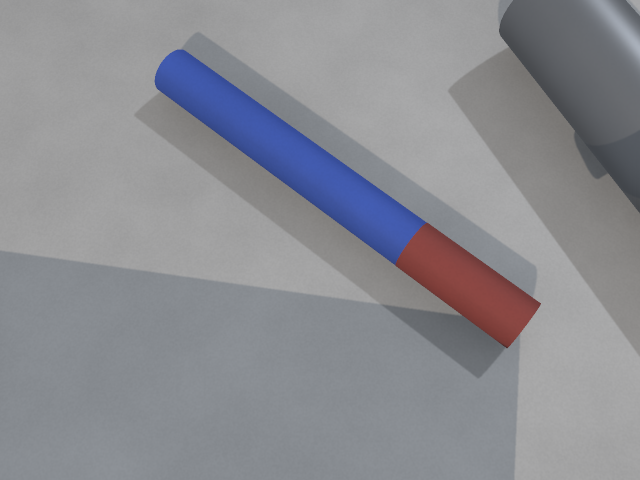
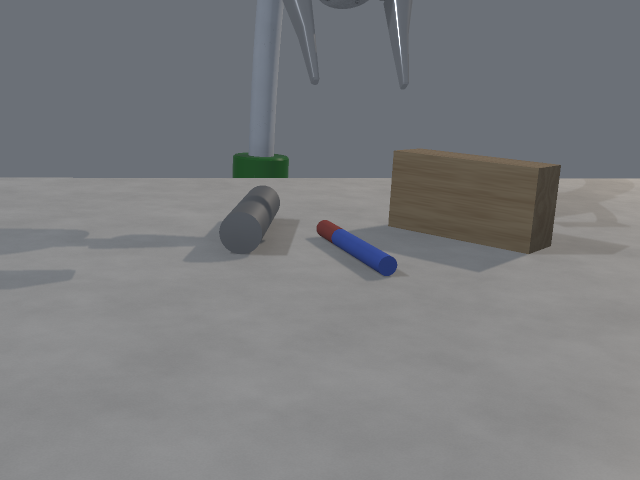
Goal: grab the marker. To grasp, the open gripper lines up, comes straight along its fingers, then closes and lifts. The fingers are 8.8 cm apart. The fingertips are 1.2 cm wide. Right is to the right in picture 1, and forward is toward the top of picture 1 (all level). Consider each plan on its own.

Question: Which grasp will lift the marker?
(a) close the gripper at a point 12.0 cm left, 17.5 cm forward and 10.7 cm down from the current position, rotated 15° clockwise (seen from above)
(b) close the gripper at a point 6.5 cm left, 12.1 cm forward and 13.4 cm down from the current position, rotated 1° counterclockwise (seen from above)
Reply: (b)

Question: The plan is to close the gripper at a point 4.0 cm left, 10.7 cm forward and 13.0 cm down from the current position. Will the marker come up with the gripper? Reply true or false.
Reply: true

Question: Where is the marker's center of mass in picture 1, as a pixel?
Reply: (335, 188)

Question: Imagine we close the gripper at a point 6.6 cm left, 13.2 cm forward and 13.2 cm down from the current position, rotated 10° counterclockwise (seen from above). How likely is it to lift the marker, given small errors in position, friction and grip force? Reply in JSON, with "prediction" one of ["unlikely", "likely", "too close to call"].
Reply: {"prediction": "likely"}

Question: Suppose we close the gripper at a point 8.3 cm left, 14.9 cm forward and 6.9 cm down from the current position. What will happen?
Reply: The fingers miss it, and close on air.

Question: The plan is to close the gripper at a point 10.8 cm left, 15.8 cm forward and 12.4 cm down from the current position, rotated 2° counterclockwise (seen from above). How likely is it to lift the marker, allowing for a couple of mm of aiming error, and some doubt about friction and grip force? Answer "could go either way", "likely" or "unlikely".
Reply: unlikely

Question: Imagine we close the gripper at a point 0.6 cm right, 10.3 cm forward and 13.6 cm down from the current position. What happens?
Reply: A finger hits the solid steel rod on the way in.

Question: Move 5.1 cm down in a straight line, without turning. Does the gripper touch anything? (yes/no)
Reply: no

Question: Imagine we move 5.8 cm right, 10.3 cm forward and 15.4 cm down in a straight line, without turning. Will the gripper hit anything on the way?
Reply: Yes
